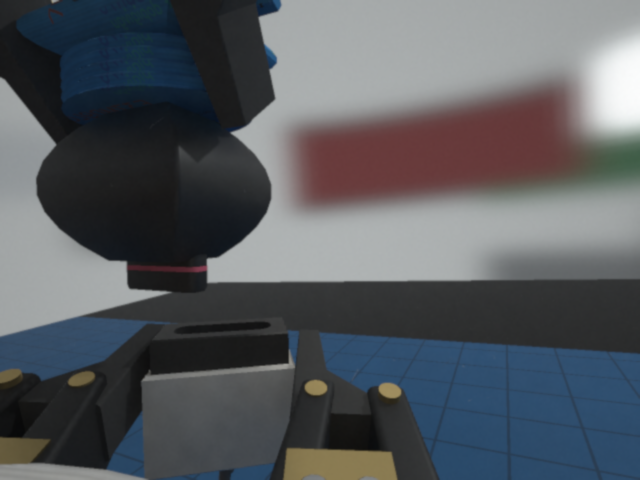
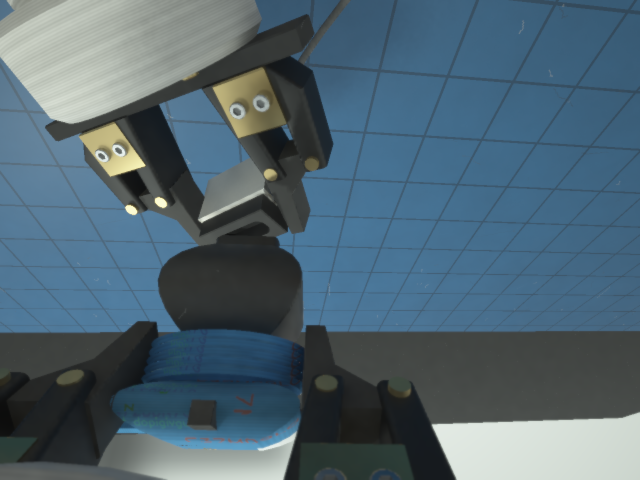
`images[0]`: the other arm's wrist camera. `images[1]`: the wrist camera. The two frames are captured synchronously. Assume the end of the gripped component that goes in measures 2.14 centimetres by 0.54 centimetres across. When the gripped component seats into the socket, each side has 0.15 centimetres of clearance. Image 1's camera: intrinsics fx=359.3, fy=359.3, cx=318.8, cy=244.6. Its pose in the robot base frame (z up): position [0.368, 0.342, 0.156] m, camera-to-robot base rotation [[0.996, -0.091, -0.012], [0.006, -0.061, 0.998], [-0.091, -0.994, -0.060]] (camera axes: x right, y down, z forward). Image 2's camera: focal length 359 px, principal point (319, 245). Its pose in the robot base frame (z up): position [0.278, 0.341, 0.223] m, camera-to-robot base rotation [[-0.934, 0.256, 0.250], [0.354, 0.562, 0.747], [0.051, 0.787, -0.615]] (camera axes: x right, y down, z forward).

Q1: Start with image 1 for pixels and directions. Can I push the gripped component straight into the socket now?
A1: No. Turn the gripped component 34° counterclockwise, as seen from its rear end. Move the gripped component 13.1 mm right and 6.0 mm away from the camera. Then slide it straight in.

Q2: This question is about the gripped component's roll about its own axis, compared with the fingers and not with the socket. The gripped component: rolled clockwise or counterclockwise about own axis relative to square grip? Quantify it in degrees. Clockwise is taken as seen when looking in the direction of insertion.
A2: 0°
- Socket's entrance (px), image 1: (223, 327)
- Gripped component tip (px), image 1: (166, 289)
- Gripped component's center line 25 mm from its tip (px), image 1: (163, 181)
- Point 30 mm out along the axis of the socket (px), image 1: (221, 212)
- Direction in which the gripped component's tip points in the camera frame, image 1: [0.01, 1.00, 0.04]
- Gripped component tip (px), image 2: (249, 240)
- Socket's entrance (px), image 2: (242, 235)
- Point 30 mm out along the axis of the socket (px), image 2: (230, 304)
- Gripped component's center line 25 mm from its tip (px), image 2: (238, 306)
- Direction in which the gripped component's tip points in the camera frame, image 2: [0.01, -0.82, 0.57]
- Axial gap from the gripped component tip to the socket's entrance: 11.7 mm
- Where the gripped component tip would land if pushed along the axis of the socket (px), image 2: (253, 214)
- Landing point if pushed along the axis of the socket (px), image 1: (167, 339)

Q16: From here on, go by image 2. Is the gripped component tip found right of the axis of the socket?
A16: Yes

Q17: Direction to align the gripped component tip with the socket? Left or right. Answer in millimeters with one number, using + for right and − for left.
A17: -2.5
